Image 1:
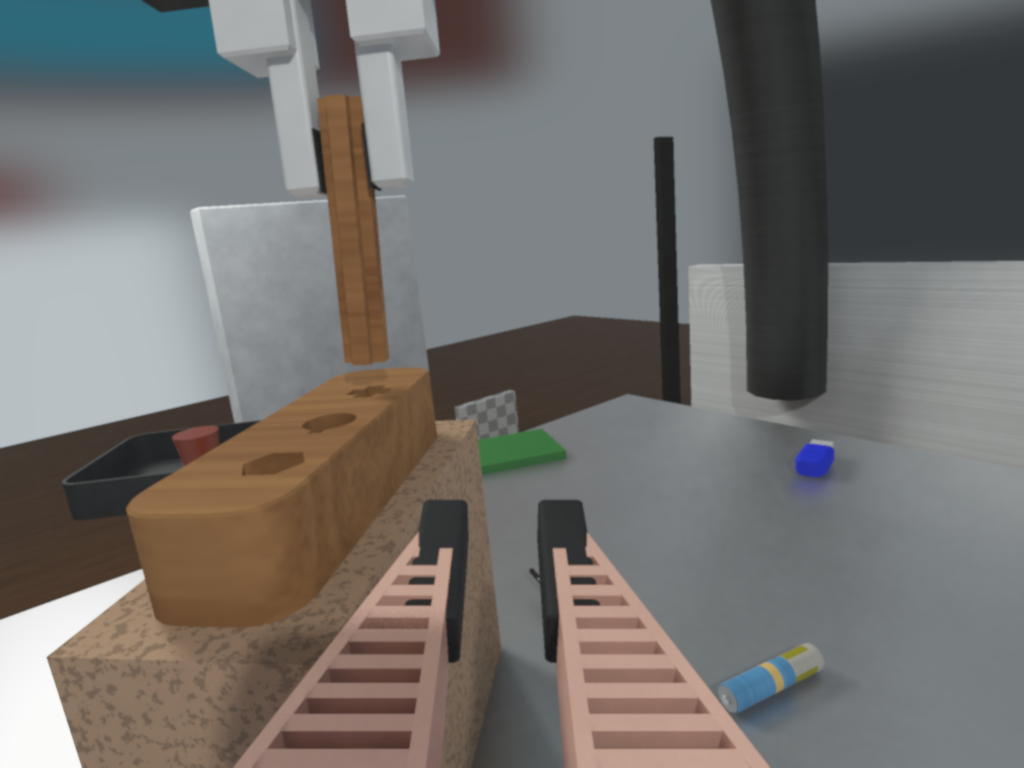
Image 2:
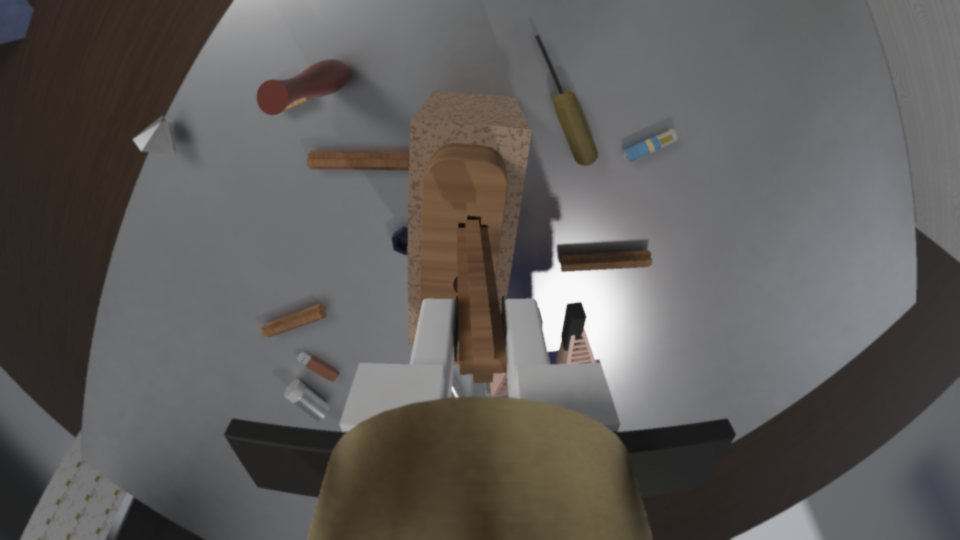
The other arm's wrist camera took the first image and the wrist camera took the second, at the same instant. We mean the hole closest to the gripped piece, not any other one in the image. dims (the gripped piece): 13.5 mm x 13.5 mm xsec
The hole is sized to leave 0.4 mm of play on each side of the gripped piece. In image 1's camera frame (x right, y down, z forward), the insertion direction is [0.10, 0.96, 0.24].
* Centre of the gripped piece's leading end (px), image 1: (367,360)
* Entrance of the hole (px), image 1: (369,391)
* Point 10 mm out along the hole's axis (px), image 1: (365,362)
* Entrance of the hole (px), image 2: (473,229)
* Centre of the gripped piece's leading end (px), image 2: (472,233)
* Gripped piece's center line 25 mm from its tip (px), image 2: (474,263)
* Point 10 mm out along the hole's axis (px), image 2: (472,240)
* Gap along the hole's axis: 9.8 mm
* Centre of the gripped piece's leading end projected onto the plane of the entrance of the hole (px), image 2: (472,223)
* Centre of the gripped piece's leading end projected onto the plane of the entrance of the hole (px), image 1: (371,389)
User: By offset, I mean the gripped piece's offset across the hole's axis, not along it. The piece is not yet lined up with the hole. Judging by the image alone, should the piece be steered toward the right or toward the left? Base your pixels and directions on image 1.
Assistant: Toward the left
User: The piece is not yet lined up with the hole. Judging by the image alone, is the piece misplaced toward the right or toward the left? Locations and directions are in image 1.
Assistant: Toward the right
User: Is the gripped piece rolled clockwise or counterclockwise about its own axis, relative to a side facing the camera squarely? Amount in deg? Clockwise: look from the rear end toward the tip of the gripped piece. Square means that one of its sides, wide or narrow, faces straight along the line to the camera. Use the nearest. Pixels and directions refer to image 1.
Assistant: 17 degrees clockwise
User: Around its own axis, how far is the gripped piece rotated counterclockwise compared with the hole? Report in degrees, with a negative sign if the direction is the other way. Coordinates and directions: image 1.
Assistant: 5
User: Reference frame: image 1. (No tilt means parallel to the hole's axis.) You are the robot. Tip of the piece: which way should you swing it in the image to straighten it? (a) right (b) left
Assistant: a
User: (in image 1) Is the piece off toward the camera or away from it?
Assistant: away
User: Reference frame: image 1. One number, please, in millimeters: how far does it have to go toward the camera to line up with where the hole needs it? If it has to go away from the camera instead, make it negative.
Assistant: +3.0 mm
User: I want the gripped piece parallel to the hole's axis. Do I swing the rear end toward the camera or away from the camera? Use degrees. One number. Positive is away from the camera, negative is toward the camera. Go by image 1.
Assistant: 2
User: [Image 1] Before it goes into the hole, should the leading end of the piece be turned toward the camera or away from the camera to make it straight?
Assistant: toward
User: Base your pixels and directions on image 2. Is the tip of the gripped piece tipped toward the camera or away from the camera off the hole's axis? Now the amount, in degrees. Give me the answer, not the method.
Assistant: 0 degrees
